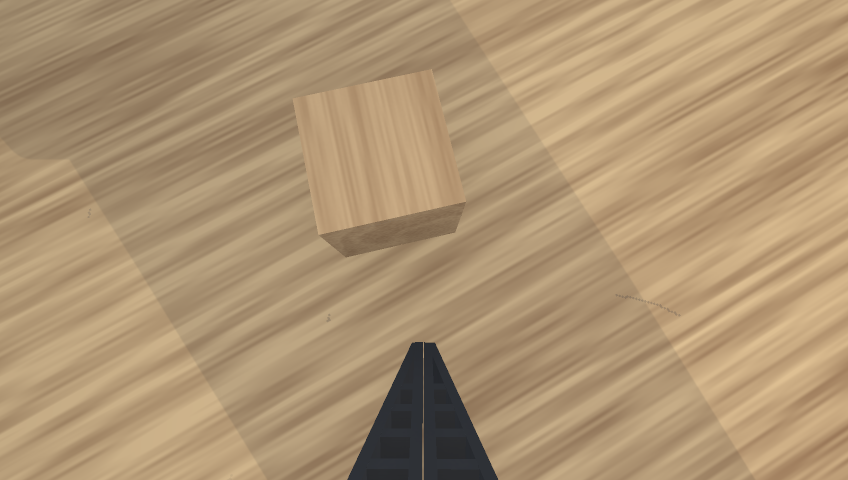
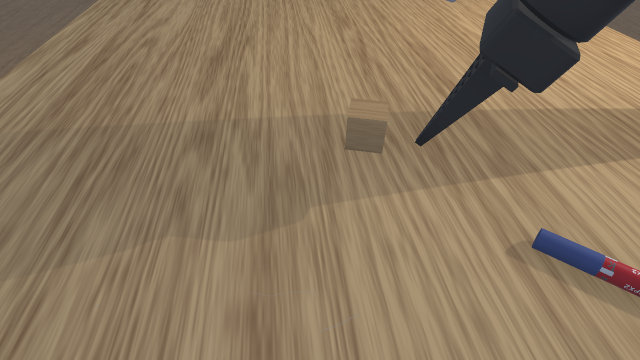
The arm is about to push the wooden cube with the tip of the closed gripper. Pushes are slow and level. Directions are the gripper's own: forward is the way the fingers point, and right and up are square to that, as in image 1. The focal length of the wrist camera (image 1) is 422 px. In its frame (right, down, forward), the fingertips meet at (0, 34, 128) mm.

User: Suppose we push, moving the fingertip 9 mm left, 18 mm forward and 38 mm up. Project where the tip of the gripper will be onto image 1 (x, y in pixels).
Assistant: (395, 218)

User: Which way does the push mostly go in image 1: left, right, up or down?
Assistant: up

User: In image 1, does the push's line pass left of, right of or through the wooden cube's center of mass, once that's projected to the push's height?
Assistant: Through it

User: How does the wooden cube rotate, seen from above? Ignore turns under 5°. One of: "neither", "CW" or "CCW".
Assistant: neither
